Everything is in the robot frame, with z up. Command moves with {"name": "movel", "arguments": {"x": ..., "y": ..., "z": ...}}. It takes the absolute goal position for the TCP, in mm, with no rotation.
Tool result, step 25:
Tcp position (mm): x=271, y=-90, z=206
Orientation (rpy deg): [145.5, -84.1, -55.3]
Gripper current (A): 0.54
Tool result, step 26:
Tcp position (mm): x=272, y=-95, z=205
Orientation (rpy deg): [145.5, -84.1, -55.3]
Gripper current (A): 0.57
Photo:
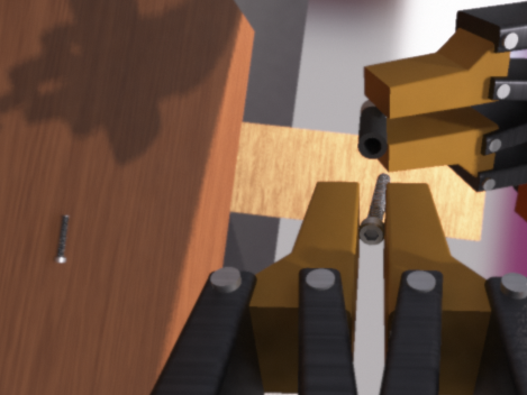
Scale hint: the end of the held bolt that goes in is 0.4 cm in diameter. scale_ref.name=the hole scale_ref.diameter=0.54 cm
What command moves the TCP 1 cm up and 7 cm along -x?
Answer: {"name": "movel", "arguments": {"x": 202, "y": -95, "z": 215}}
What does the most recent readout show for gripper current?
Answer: 0.57 A
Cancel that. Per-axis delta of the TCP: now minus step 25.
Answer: x=1, y=-5, z=-1
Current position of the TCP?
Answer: x=272, y=-95, z=205
